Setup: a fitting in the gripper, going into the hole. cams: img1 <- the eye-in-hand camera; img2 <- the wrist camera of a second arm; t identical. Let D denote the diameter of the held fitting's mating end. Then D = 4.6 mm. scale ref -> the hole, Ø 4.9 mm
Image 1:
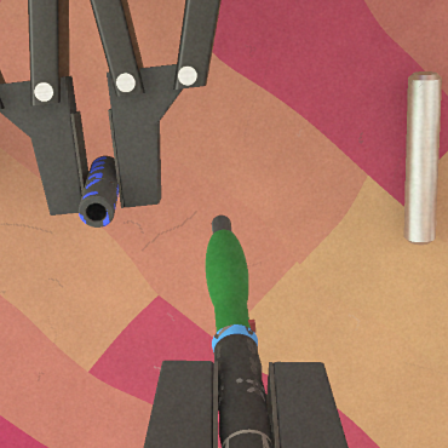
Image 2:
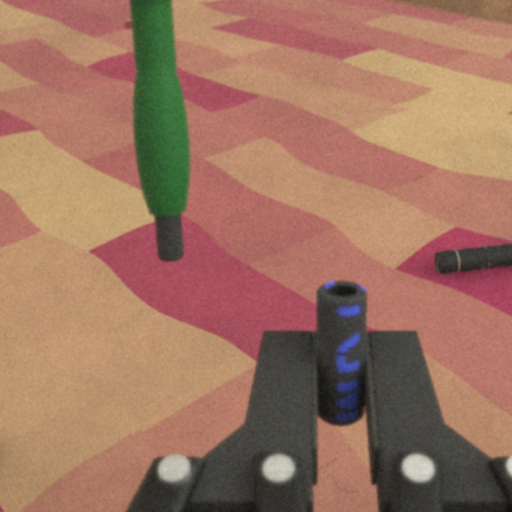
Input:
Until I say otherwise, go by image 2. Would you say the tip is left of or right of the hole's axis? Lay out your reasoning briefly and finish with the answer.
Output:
Tip at [171, 257], hole at [341, 290]
Gap along the axis ≈ 4.3 mm
Pushed straight in, it lands at [172, 281]
Its miss has a component of 169.3 px left
Scale that way ≈ 5.81 px/mm
Offset = 169.3 / 5.81 = 29.1 mm
Answer: Left
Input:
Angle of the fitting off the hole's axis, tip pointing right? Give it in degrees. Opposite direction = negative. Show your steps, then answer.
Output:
Tip at [171, 257]
30 mm back along its center line: [157, 85]
If it were straight, that would be at [162, 86]
The difference has a component of 5.3 px left
At about 6.2 px/mm, that's 5.3 / 6.2 = 0.9 mm
Its back end leans asin(0.9 / 30) = 2° that way, so its tip points right
Answer: 2
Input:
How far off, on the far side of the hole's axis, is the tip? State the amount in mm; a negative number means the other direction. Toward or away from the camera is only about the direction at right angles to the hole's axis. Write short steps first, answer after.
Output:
Image 2: tip at [171, 257], hole at [341, 290]
Image 1: tip at [221, 222], hole at [96, 212]
Let g be the gap along the axis, d the offset away from image 2's camera, and s the offset to the right in image 2
s ≈ -29.1 mm
In image 2 it looks 4.9 mm out along the axis: 0.91 g + 0.41 d + 0.05 s = 4.9
In image 1 it looks -4.5 mm out along the axis: 0.49 g + 0.78 d + 0.38 s = -4.5
Solving: g = 4.5 mm, d = 5.6 mm
Answer: 5.6
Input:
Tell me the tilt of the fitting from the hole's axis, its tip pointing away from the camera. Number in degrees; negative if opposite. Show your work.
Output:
Tip at [171, 257]
30 mm back along its center line: [157, 85]
If it were straight, that would be at [162, 86]
The difference has a component of 1.3 px away from the camera
At about 1.23 px/mm, that's 1.3 / 1.23 = 1.1 mm
Its back end leans asin(1.1 / 30) = 2° that way, so its tip points towards the camera
Answer: -2
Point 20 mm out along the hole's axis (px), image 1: [85, 256]
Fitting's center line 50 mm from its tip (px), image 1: [237, 363]
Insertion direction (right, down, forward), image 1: [-0.01, -0.46, 0.89]
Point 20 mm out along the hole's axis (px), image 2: [343, 177]
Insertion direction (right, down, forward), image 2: [0.00, 0.96, 0.28]
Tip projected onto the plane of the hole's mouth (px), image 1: [220, 213]
